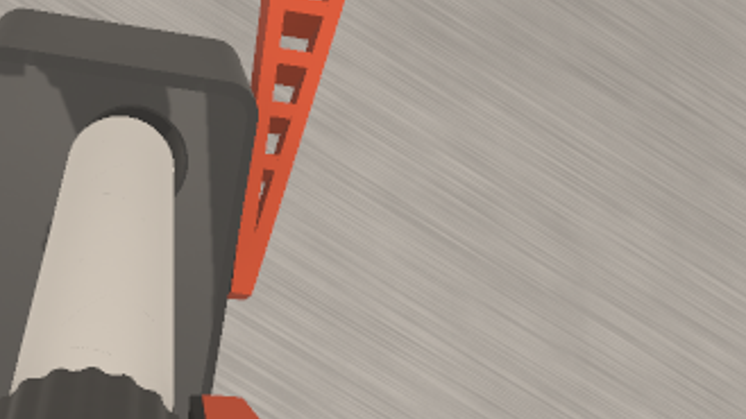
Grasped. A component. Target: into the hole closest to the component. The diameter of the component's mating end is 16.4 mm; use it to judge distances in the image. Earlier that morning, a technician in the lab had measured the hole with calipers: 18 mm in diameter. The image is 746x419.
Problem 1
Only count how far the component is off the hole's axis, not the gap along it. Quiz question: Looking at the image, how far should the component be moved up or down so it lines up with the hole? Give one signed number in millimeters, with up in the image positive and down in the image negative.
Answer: -4.3 mm

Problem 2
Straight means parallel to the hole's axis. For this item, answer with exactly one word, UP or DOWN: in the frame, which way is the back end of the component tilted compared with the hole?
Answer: DOWN

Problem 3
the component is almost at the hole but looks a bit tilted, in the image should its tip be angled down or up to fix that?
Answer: its tip should be angled down.

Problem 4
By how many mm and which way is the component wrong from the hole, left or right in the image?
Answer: 1.3 mm left

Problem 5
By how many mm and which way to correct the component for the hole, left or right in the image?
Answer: 1.3 mm right
